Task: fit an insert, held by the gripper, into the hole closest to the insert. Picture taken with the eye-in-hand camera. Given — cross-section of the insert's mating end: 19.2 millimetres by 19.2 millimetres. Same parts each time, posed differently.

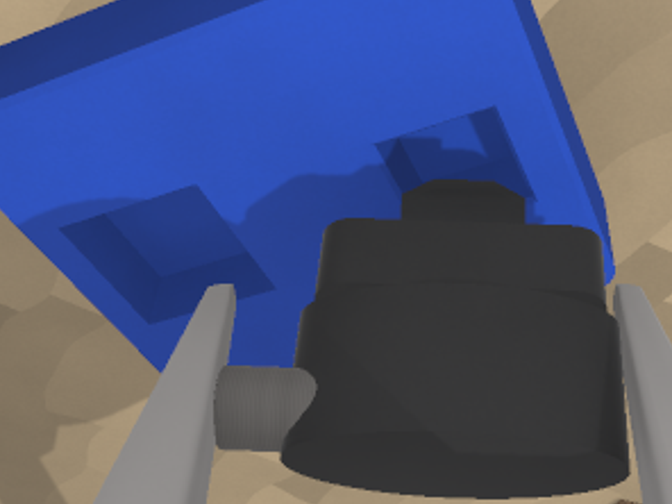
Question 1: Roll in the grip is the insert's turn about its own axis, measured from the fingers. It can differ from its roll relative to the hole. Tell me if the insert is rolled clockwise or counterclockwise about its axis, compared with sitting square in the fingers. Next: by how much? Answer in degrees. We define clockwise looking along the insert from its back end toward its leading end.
0°

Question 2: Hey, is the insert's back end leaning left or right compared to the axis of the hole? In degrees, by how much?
Left, 2°

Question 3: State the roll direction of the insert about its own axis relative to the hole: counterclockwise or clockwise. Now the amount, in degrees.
Clockwise, 22°

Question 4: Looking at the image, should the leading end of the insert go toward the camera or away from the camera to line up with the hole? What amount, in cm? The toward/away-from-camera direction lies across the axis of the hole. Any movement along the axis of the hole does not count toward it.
Toward, 0.2 cm

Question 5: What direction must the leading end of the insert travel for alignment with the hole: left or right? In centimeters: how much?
Left, 0.1 cm

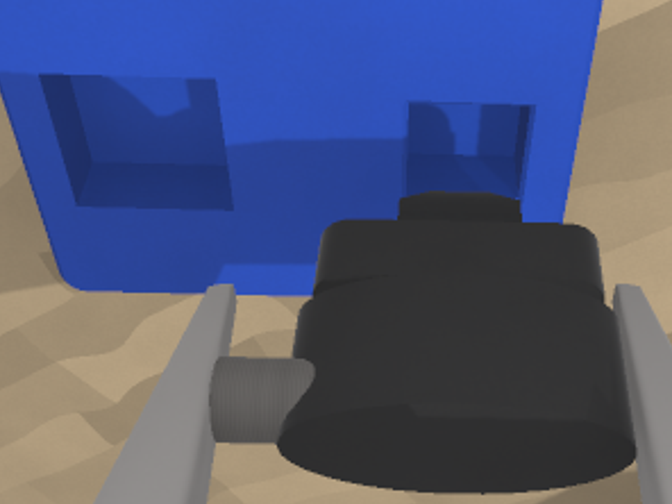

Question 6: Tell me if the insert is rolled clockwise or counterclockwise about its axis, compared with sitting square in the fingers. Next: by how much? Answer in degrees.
0°

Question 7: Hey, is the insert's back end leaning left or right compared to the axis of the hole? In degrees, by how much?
Left, 2°

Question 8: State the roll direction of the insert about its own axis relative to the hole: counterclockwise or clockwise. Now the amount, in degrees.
Counterclockwise, 2°

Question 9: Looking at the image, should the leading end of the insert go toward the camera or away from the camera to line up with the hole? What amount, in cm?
Toward, 0.4 cm

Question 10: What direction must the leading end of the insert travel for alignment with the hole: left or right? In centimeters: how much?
Right, 0.2 cm

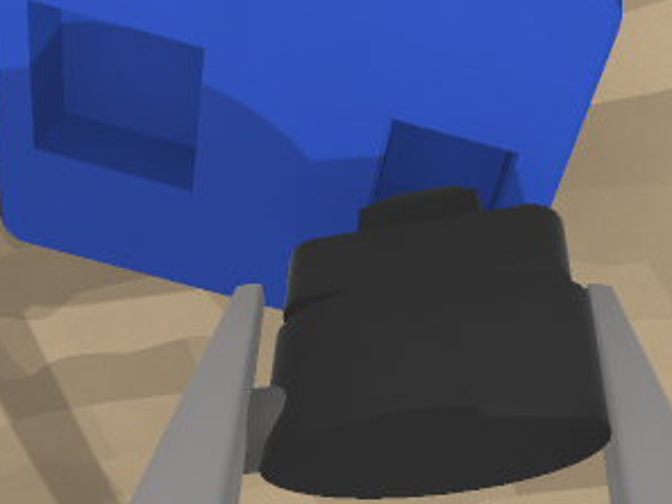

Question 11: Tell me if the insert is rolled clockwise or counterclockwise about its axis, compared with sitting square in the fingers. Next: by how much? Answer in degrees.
Counterclockwise, 12°

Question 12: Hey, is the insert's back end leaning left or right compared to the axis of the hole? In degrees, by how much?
Right, 9°

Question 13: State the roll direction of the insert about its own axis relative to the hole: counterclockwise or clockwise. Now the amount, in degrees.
Counterclockwise, 25°

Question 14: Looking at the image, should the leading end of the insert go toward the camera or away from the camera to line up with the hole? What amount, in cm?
Toward, 0.3 cm

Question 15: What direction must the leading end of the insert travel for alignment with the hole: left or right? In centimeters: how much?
0.0 cm

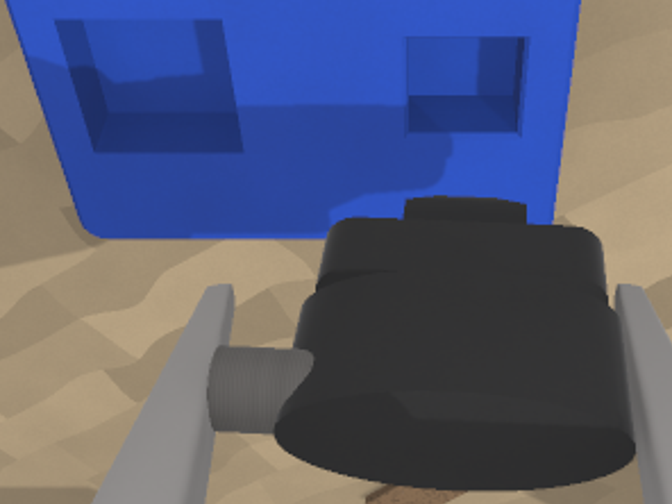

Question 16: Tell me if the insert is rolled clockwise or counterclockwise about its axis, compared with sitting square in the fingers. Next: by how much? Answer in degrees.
0°

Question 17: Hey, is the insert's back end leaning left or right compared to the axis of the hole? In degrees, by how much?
Left, 3°

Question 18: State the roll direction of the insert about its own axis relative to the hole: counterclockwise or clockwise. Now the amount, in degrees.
0°

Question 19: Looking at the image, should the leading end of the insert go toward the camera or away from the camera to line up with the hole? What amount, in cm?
Toward, 0.9 cm

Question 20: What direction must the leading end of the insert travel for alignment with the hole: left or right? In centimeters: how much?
Right, 0.1 cm

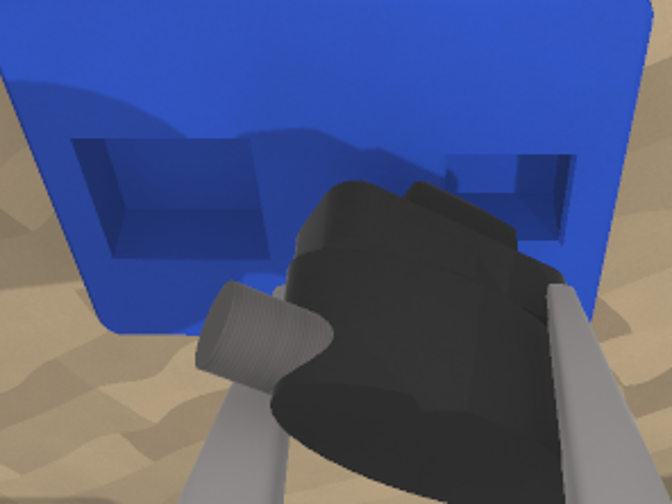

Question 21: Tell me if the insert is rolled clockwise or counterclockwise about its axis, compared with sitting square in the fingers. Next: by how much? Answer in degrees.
Clockwise, 32°

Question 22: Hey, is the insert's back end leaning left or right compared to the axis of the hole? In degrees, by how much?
0°

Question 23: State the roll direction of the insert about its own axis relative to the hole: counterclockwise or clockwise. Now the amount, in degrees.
Clockwise, 32°

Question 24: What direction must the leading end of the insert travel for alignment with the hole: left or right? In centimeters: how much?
Right, 1.2 cm

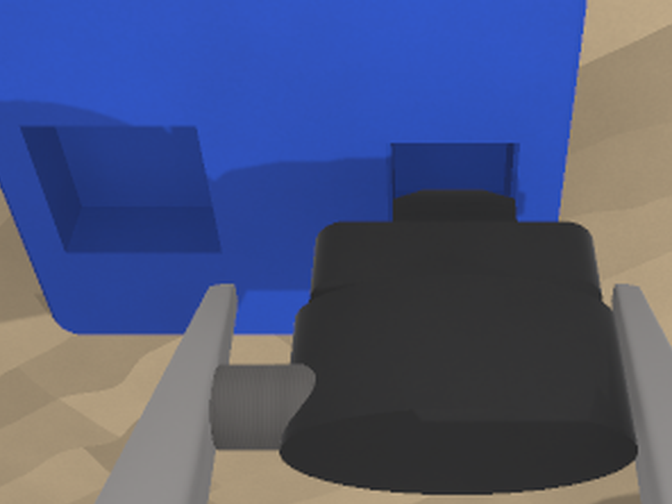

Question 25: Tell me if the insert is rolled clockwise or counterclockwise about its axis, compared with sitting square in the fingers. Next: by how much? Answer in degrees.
0°

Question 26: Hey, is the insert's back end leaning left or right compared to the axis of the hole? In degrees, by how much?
0°

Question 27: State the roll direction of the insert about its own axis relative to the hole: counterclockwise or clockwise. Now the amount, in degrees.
0°

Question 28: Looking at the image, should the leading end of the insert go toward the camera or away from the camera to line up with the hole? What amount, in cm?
0.0 cm

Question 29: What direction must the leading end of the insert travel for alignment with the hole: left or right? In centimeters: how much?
0.0 cm

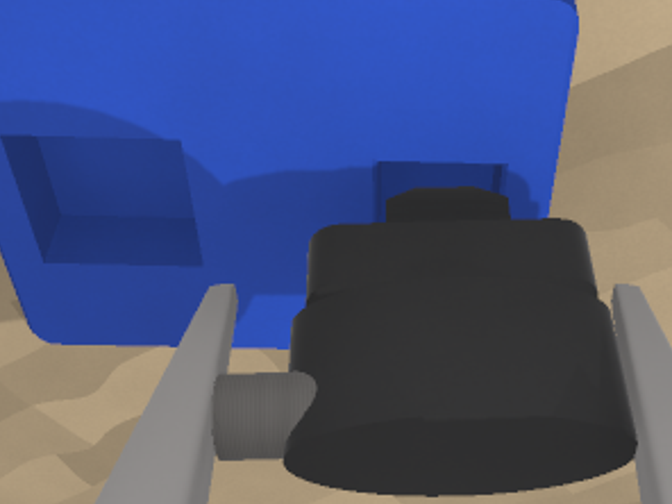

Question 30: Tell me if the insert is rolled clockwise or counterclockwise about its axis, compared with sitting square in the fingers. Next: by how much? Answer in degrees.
0°

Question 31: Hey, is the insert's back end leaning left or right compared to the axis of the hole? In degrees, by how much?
Right, 2°

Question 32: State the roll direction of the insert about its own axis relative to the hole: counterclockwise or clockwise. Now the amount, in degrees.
Counterclockwise, 2°

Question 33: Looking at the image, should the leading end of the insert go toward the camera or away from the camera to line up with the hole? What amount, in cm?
Away, 0.2 cm

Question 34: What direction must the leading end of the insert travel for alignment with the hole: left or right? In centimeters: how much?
Left, 0.1 cm

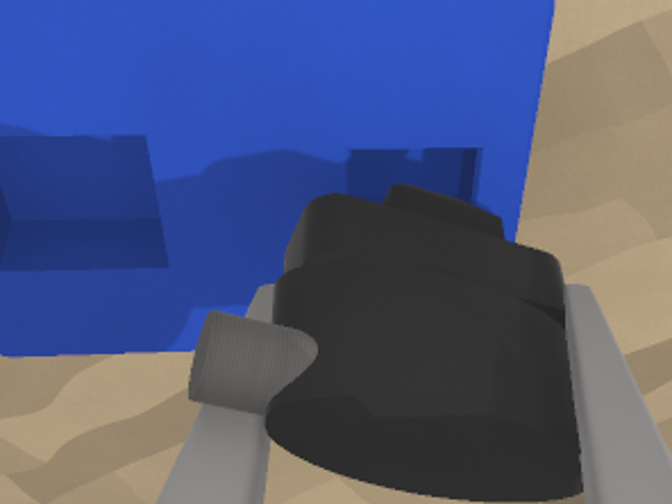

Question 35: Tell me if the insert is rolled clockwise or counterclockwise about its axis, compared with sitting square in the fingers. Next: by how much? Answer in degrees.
Clockwise, 23°

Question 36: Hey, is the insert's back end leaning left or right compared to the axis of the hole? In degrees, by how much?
Left, 2°

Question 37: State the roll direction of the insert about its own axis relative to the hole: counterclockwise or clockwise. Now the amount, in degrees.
Clockwise, 20°

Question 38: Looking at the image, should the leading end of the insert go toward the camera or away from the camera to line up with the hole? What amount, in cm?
Toward, 0.2 cm

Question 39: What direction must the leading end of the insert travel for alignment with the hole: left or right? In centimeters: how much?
Left, 0.1 cm
